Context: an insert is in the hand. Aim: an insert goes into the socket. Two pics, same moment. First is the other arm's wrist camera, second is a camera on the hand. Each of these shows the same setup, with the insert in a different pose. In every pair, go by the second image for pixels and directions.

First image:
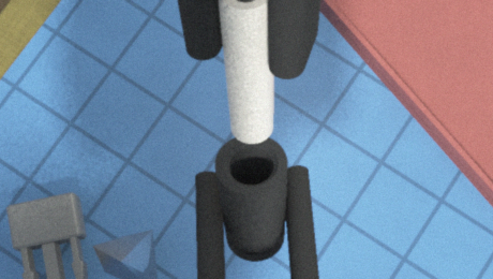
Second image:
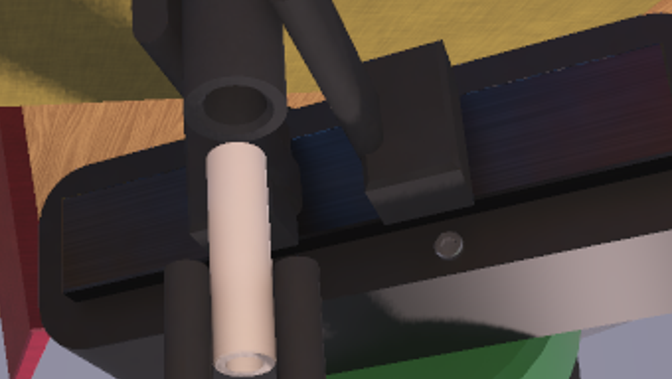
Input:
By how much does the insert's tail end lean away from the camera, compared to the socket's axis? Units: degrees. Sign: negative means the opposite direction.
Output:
0

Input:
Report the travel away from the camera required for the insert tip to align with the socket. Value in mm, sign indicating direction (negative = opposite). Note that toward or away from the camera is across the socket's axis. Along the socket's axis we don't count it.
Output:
1.7

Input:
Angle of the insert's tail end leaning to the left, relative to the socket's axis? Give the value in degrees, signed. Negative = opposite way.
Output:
0
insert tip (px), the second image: (236, 159)
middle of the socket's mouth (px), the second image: (235, 110)

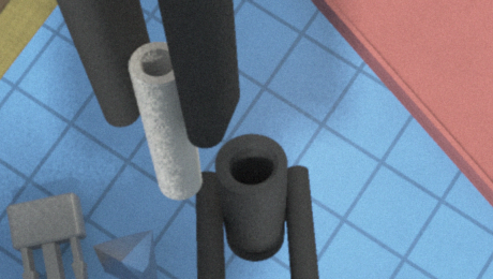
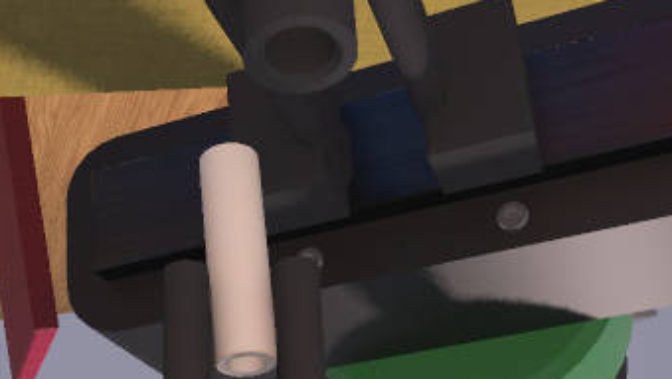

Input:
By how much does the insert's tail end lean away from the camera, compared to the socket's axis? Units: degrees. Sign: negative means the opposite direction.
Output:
0

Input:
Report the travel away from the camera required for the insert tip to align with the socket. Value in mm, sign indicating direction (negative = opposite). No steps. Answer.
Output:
-10.7

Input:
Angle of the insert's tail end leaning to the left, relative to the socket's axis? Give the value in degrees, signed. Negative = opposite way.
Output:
-3
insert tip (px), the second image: (228, 160)
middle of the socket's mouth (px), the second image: (300, 56)

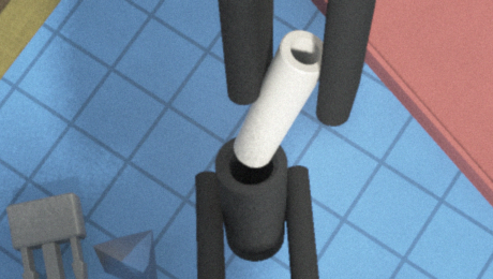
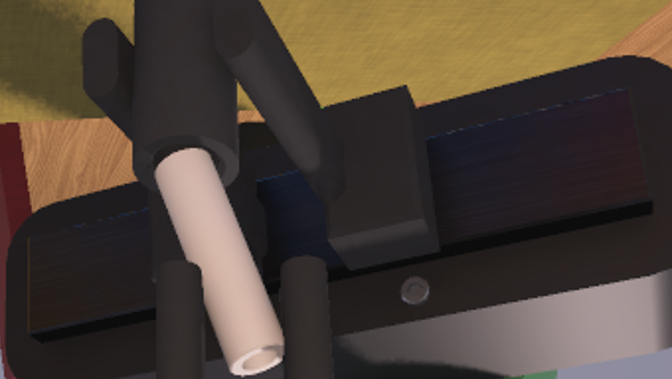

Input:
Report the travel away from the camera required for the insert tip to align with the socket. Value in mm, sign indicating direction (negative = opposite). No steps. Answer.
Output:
2.1

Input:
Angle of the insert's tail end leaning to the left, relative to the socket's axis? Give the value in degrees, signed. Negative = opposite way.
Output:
-18
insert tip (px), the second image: (183, 167)
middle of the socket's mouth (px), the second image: (186, 167)

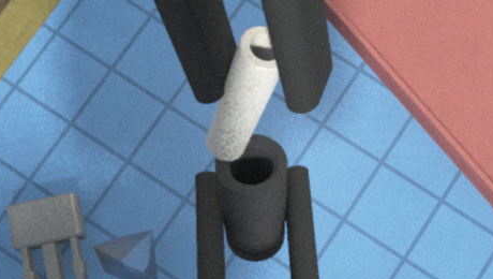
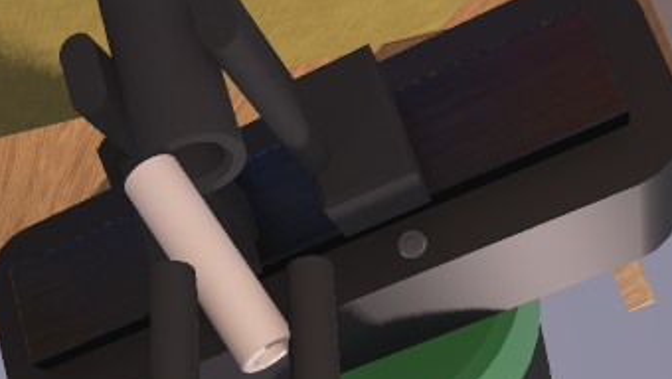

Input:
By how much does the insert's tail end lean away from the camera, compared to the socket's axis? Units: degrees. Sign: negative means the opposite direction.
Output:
3

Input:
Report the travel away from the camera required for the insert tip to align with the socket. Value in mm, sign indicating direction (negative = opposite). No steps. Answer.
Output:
2.4

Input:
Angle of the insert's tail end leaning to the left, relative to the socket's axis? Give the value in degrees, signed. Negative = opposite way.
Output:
-17
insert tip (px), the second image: (150, 175)
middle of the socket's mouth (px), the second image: (194, 166)

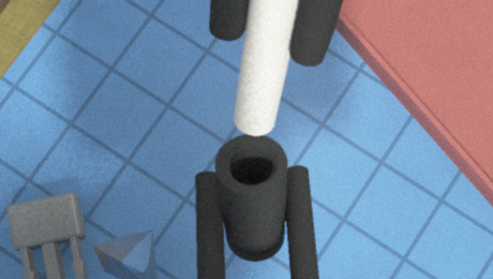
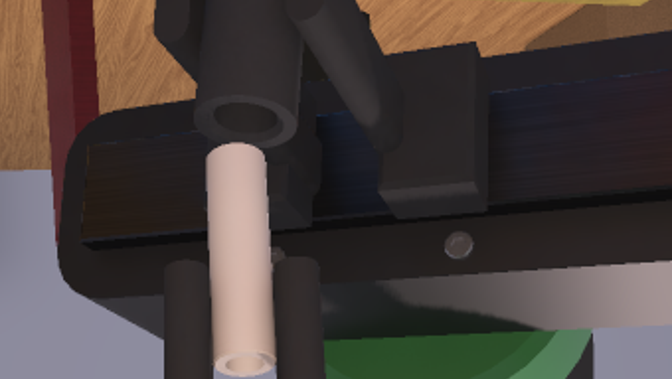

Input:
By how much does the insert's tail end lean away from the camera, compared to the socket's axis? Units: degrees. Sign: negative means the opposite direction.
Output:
-8

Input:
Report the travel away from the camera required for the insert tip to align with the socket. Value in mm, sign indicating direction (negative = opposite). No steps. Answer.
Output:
4.0

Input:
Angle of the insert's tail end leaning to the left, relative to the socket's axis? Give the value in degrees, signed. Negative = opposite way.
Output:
-7
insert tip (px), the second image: (235, 160)
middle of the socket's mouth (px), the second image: (245, 123)

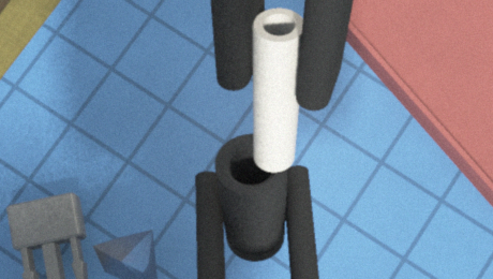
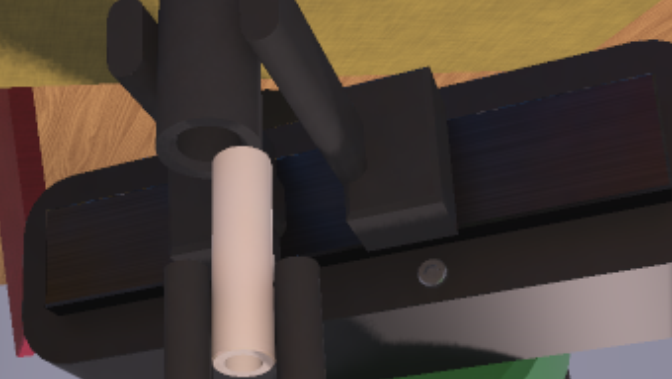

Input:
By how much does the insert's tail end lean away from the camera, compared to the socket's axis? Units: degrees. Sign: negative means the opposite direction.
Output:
-4

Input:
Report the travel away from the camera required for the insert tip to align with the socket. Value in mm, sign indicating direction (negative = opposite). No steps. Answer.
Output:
1.0

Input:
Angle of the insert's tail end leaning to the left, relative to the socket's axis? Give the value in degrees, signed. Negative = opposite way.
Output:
0
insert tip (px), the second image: (241, 164)
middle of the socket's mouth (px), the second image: (208, 149)
